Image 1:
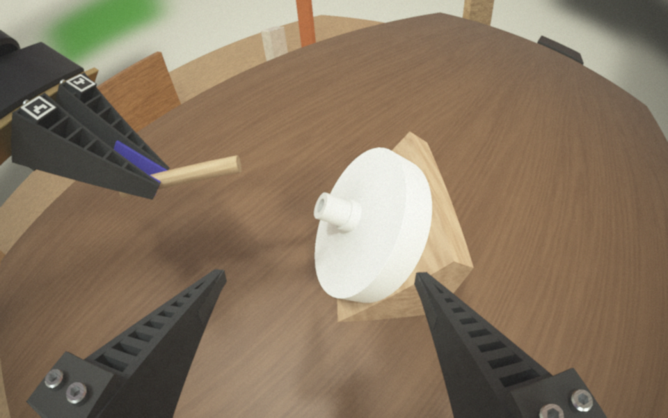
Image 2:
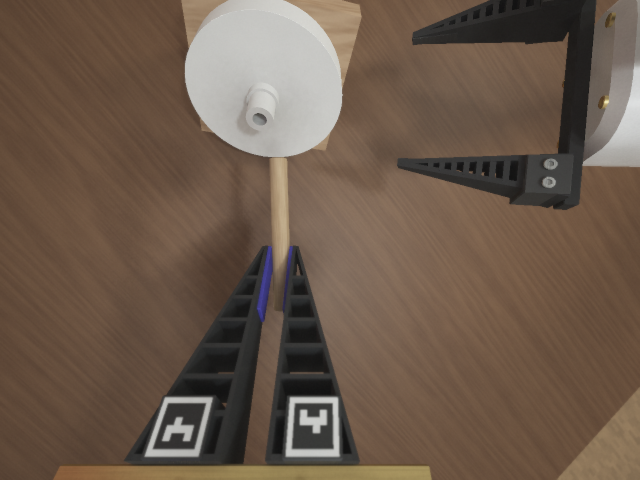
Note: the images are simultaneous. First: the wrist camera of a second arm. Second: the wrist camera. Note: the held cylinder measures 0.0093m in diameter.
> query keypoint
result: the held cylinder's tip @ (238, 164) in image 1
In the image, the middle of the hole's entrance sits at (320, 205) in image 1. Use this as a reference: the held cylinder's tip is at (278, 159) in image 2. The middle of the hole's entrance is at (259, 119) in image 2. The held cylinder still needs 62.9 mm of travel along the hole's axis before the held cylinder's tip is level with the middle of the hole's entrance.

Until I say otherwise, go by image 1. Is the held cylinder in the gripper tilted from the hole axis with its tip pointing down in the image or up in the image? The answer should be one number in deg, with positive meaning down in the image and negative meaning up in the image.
-29
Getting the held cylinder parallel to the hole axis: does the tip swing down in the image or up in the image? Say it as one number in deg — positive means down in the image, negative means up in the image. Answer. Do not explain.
29
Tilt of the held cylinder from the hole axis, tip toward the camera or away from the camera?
toward
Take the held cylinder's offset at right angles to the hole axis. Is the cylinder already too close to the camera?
Yes
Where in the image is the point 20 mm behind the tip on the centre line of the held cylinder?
(204, 170)
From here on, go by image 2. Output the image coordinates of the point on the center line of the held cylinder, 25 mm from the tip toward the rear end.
(279, 207)
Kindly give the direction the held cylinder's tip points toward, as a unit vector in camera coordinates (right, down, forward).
[-0.03, -1.00, -0.02]
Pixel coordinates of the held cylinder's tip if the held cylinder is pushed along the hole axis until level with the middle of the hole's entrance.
(286, 91)
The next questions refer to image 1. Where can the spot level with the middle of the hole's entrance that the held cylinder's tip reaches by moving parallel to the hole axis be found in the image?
(340, 202)
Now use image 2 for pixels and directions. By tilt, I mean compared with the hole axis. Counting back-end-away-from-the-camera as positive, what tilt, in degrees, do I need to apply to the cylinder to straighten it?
-33 degrees
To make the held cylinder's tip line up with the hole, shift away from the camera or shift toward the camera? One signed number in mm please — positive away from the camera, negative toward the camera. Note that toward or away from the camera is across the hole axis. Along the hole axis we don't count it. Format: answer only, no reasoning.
25.6
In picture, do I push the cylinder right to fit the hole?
No
